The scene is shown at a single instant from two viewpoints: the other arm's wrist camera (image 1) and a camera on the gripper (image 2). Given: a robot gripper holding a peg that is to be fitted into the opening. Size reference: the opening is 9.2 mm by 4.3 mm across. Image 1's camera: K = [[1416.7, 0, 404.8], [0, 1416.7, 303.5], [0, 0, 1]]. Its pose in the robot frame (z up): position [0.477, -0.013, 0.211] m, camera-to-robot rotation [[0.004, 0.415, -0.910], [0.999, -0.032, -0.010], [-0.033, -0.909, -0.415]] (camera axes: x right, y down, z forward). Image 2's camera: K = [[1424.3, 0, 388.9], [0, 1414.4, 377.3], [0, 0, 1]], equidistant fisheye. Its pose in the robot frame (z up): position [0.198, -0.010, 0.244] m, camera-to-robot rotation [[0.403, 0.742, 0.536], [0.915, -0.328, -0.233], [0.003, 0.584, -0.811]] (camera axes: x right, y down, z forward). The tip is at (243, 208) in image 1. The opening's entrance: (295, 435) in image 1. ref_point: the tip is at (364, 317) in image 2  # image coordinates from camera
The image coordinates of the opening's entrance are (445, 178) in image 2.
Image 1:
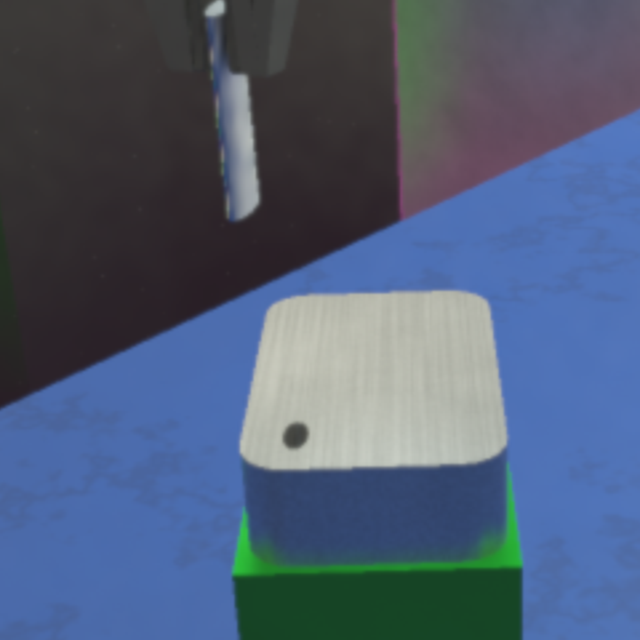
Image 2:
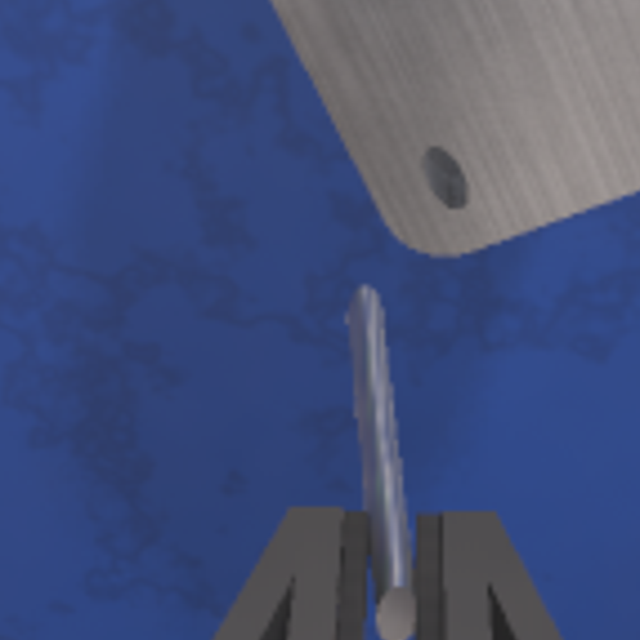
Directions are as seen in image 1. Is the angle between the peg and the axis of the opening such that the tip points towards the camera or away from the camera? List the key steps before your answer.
If it were straight, the peg would be seen about 70° from end-on
It's seen about 59° from end-on
Its rear end leans 70 - 59 = 11° towards the camera, so its tip points away from the camera
So: away
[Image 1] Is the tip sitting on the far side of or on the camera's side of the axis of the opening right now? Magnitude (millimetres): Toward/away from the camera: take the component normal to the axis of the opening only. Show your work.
Image 1: tip at (243, 208), opening at (295, 435)
Image 2: tip at (364, 317), opening at (445, 178)
Let g be the gap along the axis, d the offset away from image 1's camera, and s the offset to the right in image 1
s ≈ -5.5 mm
In image 1 it looks 36.6 mm out along the axis: 0.87 g + 0.49 d + 0.01 s = 36.6
In image 2 it looks 12.5 mm out along the axis: 0.47 g - 0.8 d - 0.38 s = 12.5
Solving: g = 37.2 mm, d = 8.8 mm
So: far side, 8.8 mm
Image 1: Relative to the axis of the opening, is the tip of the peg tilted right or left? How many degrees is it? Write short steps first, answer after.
Tip at (243, 208)
30 mm back along its center line: (225, 34)
If it were straight, that would be at (227, 21)
The difference has a component of 2.9 px left
At about 6.76 px/mm, that's 2.9 / 6.76 = 0.4 mm
Its rear end leans asin(0.4 / 30) = 1° that way, so its tip points right
So: right, 1 degree
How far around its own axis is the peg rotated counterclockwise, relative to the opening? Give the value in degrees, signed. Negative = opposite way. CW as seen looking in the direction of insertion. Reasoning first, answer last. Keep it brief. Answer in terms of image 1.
Across its tip, its midline runs from (234, 206) to (252, 210)
Matched to the opening, that would run from (233, 208) to (253, 208)
So it's rolled about 25° clockwise
So: -25
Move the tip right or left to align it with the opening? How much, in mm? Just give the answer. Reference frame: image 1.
right, 5.5 mm
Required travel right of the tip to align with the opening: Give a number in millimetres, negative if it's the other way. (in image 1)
+5.5
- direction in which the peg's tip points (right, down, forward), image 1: [0.02, 0.82, 0.58]
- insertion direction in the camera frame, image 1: [0.03, 0.91, 0.41]
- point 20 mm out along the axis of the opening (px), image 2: (452, 265)
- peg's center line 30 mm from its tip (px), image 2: (392, 571)
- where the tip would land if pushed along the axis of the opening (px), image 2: (368, 143)
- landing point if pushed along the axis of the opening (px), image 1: (261, 413)
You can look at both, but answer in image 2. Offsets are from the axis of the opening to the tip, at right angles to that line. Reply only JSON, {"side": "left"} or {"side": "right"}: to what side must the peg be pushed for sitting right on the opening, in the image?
{"side": "right"}
